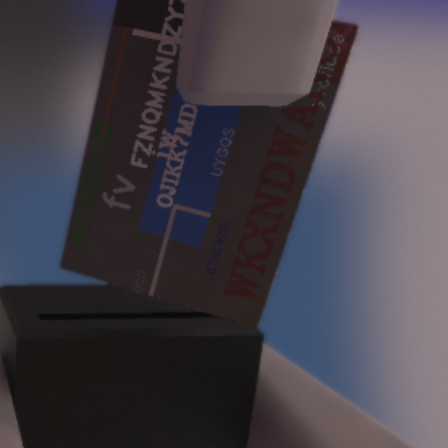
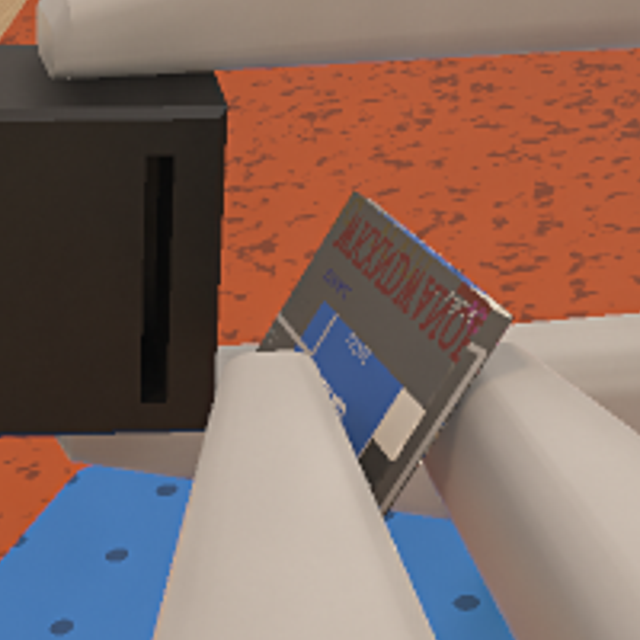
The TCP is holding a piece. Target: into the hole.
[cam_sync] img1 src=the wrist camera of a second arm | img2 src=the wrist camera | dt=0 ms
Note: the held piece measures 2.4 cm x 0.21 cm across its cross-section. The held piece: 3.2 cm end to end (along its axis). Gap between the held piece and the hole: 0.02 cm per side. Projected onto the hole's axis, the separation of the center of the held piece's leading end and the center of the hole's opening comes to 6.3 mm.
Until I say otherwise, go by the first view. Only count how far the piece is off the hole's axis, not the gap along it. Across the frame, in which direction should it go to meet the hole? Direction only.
left
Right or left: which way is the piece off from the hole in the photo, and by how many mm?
Right, 3 mm
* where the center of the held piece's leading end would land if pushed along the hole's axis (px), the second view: (278, 284)
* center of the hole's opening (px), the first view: (129, 315)
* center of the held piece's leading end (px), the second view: (289, 315)
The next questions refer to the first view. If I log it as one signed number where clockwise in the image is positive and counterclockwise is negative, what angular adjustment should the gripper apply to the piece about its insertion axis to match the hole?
-30°
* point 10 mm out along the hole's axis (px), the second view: (168, 334)
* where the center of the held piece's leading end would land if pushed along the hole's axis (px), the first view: (151, 345)
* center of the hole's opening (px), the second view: (156, 284)
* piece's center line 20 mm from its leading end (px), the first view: (203, 122)
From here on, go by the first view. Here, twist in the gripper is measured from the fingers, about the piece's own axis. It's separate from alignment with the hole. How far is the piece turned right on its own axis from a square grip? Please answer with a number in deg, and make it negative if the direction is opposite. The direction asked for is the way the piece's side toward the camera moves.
-30
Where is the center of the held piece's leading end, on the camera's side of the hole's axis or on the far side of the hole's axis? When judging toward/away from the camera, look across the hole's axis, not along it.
camera's side
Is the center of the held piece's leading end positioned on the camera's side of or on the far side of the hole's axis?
camera's side
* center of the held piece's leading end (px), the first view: (156, 295)
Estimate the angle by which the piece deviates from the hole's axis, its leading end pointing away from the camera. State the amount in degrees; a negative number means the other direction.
2
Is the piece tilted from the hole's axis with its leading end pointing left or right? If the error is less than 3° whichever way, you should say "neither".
left
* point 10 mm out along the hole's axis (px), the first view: (136, 241)
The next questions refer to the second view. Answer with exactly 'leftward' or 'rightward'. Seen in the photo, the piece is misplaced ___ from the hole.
rightward
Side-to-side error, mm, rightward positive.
10 mm
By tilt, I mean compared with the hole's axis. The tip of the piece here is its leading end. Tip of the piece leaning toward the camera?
No
